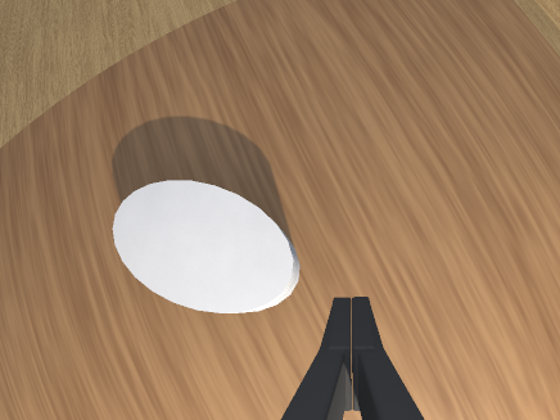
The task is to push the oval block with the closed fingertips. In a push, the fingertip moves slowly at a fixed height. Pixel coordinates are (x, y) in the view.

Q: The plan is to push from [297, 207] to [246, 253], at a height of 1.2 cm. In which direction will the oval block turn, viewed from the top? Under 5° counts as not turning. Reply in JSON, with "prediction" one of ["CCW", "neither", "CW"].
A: {"prediction": "CW"}
